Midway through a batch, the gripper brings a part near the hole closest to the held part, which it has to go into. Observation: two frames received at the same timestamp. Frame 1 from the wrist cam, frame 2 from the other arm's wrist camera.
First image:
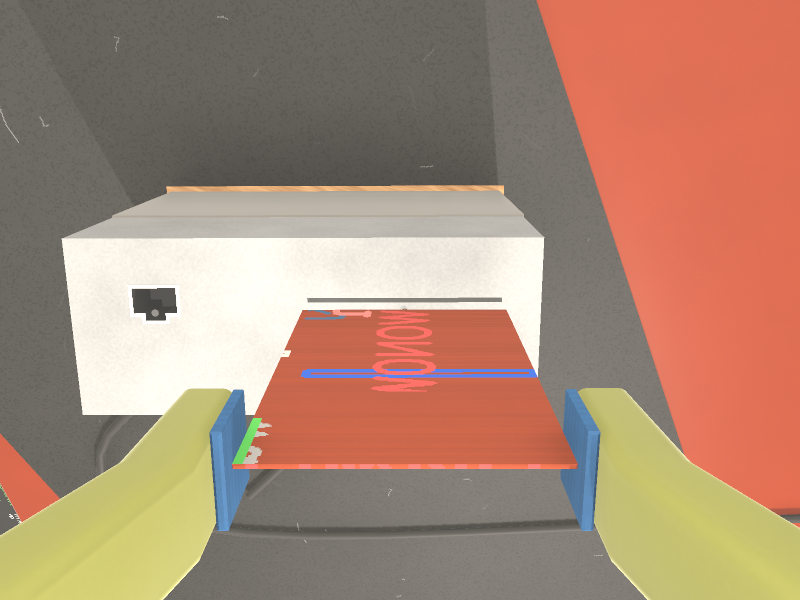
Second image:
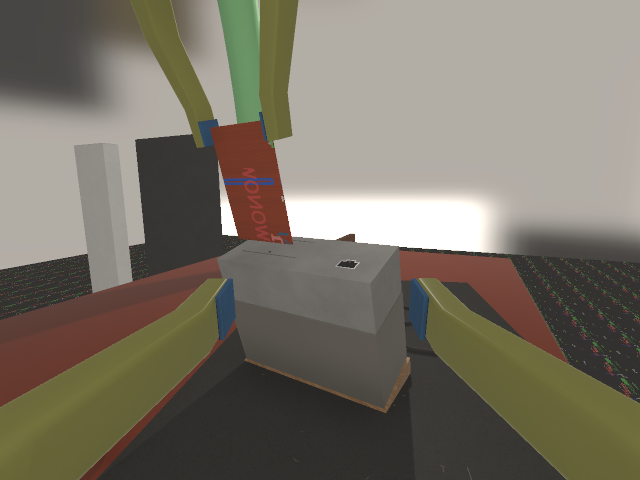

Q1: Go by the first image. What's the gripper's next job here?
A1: It's lined up and straight, so push it straight in.

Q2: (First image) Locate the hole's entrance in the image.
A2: (404, 300)

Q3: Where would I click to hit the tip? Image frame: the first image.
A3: (404, 311)

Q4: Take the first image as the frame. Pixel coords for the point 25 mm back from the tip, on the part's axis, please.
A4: (404, 341)

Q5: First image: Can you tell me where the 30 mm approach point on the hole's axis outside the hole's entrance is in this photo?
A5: (405, 332)

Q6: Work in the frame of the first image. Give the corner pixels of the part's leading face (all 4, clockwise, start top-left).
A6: (307, 309), (501, 309), (500, 312), (308, 312)

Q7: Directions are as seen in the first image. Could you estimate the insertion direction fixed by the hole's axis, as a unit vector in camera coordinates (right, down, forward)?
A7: [0.00, -0.26, 0.97]

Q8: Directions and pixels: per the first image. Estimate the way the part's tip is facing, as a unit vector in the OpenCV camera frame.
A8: [0.01, -0.27, 0.96]

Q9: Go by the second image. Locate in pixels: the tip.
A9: (264, 241)

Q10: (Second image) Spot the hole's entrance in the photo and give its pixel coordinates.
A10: (267, 253)

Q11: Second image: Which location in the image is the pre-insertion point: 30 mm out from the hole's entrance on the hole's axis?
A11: (258, 217)

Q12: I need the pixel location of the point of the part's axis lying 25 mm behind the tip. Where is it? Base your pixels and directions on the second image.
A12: (257, 210)

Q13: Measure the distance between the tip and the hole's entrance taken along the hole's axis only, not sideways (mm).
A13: 10.7

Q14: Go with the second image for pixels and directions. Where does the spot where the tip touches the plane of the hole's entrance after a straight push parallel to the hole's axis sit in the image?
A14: (267, 253)

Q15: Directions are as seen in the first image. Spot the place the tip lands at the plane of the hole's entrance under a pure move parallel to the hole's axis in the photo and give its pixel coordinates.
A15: (404, 300)
